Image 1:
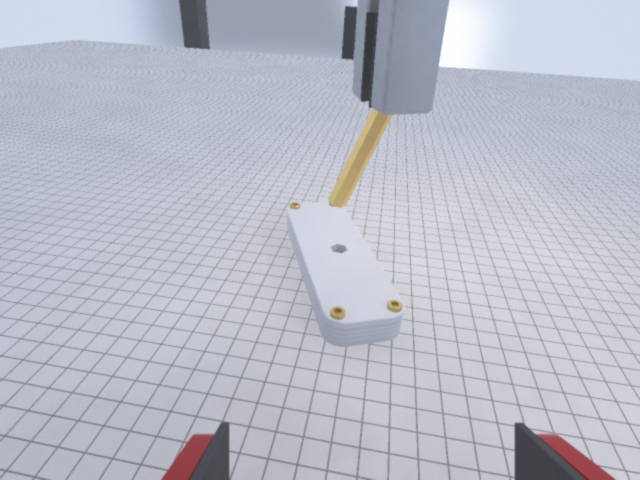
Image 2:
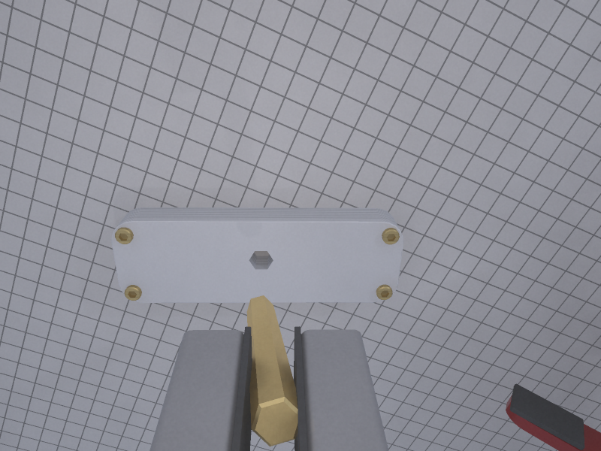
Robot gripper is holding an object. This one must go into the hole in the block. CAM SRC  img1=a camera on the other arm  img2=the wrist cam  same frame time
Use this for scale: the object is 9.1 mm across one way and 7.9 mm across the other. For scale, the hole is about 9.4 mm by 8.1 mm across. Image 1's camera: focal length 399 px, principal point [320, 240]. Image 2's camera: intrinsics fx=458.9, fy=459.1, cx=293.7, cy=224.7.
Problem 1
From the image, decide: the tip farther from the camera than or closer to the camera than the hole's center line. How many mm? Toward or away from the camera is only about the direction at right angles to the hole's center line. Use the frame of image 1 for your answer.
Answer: Closer, 1.7 mm
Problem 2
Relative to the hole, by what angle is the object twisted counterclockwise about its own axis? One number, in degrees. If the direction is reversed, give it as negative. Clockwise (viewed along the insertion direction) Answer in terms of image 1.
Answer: 13
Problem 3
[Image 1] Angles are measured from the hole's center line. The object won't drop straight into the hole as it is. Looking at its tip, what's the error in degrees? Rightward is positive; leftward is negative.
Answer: -21°
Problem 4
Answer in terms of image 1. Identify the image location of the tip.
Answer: [336, 203]
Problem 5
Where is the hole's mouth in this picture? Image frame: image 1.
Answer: [339, 248]
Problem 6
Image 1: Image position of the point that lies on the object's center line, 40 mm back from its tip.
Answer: [374, 127]
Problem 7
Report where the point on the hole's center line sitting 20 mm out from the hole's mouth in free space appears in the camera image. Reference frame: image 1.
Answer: [341, 214]
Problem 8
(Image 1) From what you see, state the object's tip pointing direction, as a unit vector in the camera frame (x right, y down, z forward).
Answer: [-0.40, 0.78, 0.48]
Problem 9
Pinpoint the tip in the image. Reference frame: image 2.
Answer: [260, 307]
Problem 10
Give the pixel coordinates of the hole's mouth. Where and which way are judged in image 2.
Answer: [261, 260]
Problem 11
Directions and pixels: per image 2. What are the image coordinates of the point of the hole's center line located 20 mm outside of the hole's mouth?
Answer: [258, 288]
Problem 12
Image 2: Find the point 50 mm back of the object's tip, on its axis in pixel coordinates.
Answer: [268, 363]
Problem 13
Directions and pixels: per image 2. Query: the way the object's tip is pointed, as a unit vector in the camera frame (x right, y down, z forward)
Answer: [-0.11, -0.08, 0.99]
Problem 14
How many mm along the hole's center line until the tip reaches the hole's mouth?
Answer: 26.3 mm
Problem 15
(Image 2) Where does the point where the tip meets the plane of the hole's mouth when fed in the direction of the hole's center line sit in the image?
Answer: [263, 268]
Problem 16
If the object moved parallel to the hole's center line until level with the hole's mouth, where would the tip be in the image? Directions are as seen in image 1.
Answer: [332, 249]
